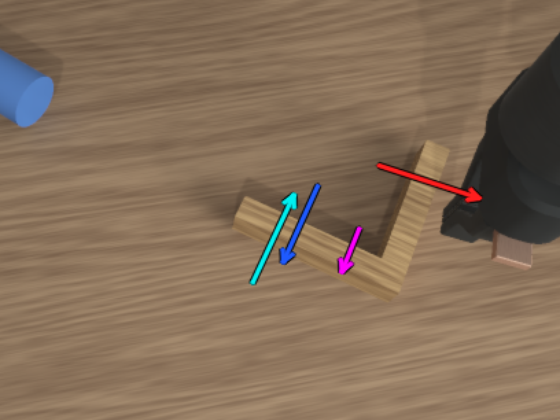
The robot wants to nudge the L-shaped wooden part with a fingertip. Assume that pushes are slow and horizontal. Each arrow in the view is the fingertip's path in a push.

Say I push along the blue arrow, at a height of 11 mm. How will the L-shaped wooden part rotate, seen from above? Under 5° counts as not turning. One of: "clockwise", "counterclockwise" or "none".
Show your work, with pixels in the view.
The push goes from (317, 185) to (283, 261).
In the view, it goes mostly down.
The center of mass is at (361, 229).
The push's line passes left of the center of mass.
Pushing down, left of the center of mass, turns it counterclockwise.
Answer: counterclockwise
